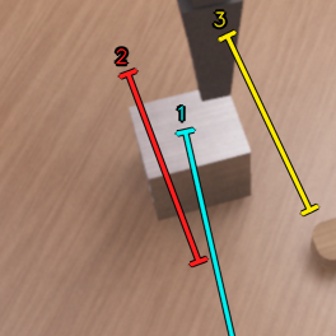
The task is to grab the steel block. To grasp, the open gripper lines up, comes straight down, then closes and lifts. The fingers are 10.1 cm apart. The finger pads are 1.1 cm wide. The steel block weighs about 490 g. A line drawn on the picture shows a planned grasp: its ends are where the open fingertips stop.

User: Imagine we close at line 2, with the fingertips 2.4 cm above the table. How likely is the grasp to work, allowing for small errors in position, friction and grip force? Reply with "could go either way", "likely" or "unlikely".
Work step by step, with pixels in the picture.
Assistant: Open fingertips: (128, 73) and (198, 261)
Way in: clear.
The fingers overlap it by 1.4 cm from their tips.
Width at the pads: 3.7 cm
Once gripped, the pads press on it head-on.
Weight: about 490 g
Center of mass: (191, 152), 1.5 cm horizontally from the middle of where it's gripped
The pads can hold that.
Answer: likely
